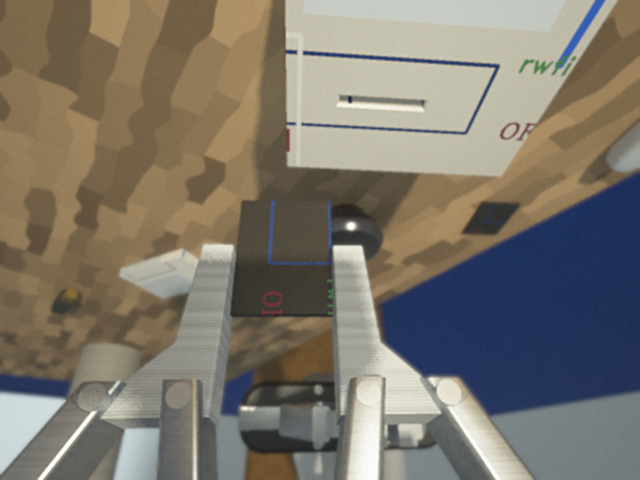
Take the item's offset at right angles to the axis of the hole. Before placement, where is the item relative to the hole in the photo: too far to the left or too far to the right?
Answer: It's too far to the left.
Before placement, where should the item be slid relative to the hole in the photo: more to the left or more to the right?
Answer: It should be slid more to the right.
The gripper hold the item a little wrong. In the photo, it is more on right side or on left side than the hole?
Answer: Left side
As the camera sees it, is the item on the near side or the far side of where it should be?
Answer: the far side
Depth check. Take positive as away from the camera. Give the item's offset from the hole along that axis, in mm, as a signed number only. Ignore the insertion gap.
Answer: +12
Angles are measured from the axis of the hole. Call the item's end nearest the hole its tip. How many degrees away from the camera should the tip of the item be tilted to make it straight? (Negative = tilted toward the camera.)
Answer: 6°
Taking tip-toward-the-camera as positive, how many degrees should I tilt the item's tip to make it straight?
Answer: -6 degrees
